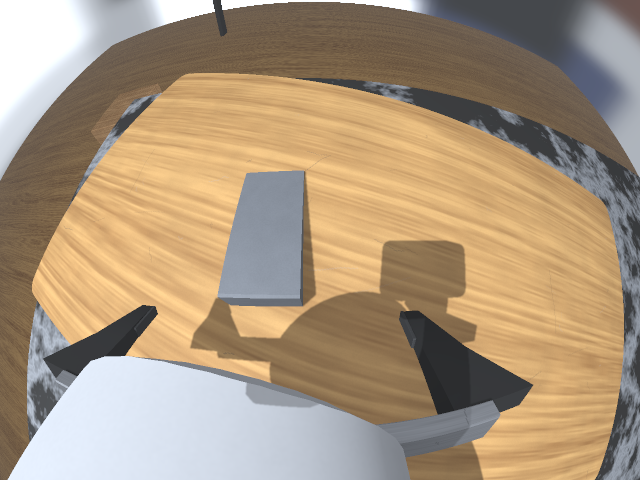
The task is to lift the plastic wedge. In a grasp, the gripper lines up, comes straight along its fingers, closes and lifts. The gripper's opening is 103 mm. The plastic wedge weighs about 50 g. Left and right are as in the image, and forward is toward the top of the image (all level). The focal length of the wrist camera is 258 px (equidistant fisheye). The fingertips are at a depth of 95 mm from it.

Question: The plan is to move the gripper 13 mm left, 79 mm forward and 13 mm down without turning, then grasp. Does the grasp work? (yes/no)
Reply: no

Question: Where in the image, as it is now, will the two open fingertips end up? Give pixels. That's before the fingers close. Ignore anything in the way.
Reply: (181, 182) and (352, 175)

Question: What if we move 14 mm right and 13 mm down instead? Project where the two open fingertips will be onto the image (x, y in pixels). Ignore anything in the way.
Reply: (195, 317) and (420, 317)

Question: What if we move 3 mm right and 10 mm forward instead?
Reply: (165, 289) and (404, 291)
